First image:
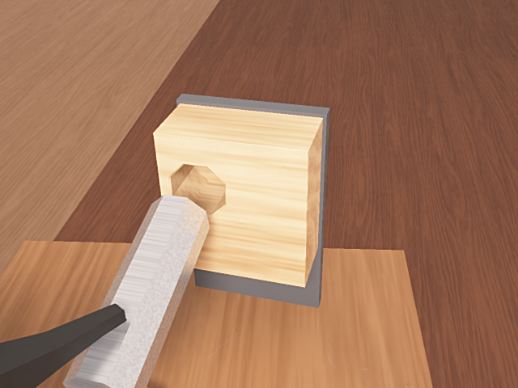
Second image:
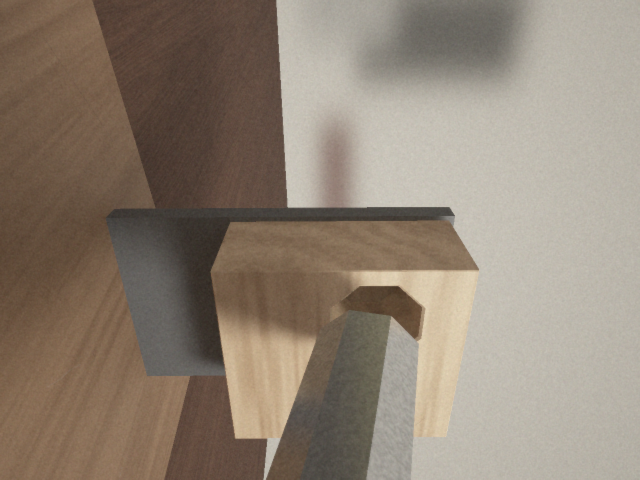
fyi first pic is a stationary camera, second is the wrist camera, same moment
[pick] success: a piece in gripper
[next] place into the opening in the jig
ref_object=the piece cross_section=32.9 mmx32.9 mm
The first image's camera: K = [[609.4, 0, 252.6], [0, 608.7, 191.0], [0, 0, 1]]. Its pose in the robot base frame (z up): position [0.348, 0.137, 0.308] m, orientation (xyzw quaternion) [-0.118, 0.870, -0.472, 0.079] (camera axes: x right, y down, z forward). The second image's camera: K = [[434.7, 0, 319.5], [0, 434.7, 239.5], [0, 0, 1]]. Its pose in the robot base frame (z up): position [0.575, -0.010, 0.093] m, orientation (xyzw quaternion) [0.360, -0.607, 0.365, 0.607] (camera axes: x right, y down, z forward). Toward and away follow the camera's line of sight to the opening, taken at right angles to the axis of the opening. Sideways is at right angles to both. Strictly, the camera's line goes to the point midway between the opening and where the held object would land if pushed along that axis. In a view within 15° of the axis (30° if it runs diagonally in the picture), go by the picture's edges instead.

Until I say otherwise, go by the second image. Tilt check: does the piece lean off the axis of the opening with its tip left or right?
right
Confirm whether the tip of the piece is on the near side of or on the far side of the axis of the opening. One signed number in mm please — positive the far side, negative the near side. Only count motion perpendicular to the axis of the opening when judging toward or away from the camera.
-4.5
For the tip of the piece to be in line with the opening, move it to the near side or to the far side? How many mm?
far side, 4.5 mm
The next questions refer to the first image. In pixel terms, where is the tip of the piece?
(180,215)
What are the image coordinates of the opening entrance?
(197,191)
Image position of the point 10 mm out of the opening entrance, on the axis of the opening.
(191,200)
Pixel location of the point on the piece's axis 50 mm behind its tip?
(148,287)
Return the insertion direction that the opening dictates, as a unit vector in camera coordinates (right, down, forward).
[0.28, -0.53, 0.80]
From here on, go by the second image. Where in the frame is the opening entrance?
(376,324)
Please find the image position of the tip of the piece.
(367,351)
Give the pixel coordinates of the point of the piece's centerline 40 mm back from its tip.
(346,456)
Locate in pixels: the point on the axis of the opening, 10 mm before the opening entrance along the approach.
(380,341)
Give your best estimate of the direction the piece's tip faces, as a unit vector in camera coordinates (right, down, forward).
[0.23, -0.47, 0.85]
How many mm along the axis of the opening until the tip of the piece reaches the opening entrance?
18.7 mm
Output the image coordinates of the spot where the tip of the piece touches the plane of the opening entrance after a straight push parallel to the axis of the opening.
(362,316)
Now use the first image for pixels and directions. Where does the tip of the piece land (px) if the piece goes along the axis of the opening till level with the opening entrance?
(192,198)
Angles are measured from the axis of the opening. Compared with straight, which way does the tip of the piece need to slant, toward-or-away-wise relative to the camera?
Away from the camera
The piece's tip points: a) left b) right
a
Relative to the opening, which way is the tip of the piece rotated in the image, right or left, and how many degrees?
Left, 8.0 degrees
